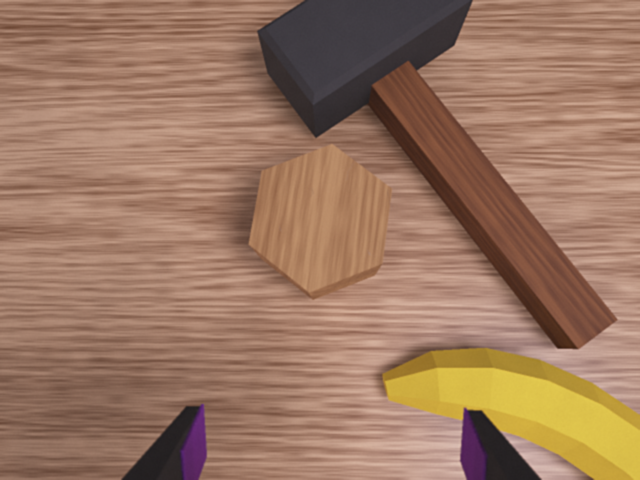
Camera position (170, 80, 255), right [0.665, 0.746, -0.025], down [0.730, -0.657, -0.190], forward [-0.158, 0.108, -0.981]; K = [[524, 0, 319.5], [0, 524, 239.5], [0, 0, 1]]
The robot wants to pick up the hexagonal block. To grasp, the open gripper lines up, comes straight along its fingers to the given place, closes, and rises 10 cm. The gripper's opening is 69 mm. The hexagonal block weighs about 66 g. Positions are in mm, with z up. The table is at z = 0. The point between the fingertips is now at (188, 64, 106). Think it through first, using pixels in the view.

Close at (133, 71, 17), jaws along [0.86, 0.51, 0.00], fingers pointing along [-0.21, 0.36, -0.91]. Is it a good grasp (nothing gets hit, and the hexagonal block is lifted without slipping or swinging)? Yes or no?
Open fingertips: (192, 270) and (335, 316)
Their height above the table: 17 mm
Way in: clear.
The fingers overlap it by 5 mm from their tips.
They only catch its edge, so the first finger pushes it aside.
Answer: No
